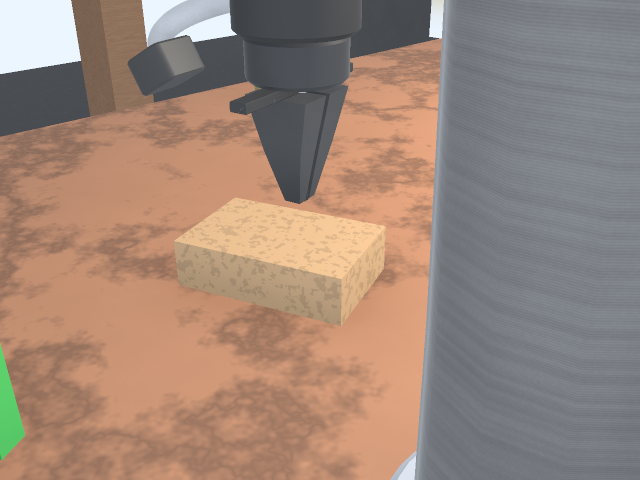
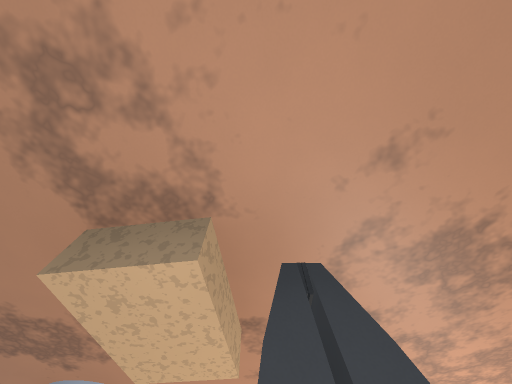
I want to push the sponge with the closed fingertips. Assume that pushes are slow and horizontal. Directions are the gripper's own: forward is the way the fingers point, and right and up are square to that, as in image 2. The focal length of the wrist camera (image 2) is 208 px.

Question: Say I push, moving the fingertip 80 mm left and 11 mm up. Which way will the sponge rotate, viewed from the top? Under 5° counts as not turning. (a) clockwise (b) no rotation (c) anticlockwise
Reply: c
